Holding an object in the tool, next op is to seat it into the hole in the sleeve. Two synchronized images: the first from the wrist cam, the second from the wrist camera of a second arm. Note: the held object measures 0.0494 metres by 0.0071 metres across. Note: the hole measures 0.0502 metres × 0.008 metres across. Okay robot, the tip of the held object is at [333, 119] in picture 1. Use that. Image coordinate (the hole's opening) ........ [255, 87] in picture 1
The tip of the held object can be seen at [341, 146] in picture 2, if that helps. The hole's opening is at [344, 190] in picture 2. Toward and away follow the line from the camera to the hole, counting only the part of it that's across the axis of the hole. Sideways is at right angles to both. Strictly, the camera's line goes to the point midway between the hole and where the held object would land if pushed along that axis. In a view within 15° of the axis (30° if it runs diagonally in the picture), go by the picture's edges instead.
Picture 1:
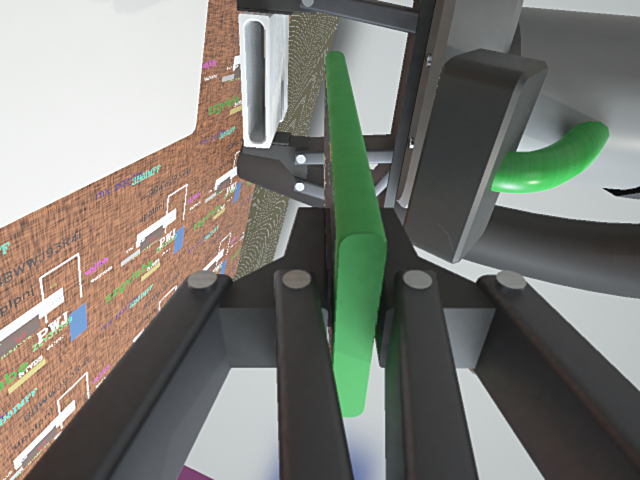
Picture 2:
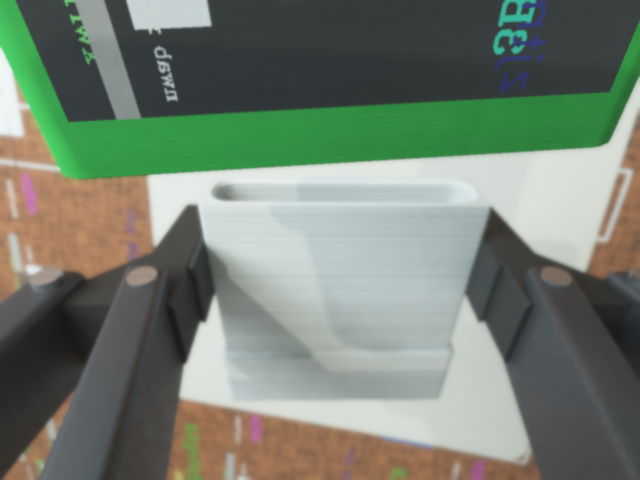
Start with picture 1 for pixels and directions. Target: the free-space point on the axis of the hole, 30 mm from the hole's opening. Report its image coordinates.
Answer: [240, 108]

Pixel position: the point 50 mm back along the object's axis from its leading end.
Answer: [339, 184]

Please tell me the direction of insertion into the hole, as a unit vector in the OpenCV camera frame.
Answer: [0.05, -0.57, 0.82]

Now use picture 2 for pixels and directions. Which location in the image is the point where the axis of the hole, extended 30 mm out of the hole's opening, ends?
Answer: [354, 14]

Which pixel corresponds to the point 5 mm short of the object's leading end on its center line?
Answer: [341, 91]

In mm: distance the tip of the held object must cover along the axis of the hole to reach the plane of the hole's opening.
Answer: 23 mm

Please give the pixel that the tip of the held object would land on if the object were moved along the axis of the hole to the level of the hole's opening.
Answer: [332, 319]

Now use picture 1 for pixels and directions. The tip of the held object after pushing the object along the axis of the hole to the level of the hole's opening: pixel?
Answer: [334, 102]

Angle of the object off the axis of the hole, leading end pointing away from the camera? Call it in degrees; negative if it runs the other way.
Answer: -1

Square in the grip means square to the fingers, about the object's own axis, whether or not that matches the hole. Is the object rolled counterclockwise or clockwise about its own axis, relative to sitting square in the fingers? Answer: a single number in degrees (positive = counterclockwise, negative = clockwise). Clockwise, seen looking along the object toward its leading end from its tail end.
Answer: 0

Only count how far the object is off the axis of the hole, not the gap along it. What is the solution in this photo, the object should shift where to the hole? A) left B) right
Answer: A

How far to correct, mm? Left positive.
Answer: 34 mm

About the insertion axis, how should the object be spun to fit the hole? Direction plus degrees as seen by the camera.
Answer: CW 3°

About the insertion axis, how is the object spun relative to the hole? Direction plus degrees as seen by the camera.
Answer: CCW 3°

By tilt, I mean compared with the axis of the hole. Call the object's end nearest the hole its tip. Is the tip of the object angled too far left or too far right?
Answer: Too far left

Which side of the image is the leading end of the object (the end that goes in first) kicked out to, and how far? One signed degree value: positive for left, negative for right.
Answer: 4°

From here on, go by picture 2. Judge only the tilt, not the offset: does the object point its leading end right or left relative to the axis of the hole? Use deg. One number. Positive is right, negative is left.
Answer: 2

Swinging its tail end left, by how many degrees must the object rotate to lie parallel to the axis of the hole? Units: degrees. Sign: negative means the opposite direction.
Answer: -2
